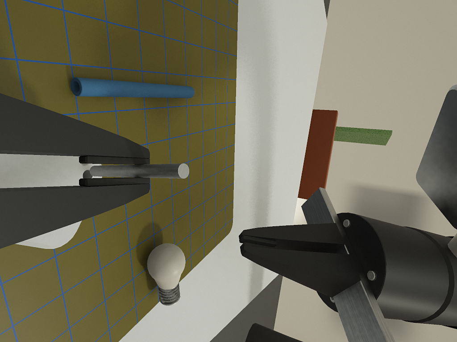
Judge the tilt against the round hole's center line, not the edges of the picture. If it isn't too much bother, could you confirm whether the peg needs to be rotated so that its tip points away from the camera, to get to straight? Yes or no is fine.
No
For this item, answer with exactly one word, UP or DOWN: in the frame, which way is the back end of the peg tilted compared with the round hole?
UP
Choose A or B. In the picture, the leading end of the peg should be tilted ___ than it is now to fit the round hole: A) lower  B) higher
B
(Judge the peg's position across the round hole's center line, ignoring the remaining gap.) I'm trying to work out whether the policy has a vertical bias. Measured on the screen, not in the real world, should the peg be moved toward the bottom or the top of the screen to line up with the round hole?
Bottom
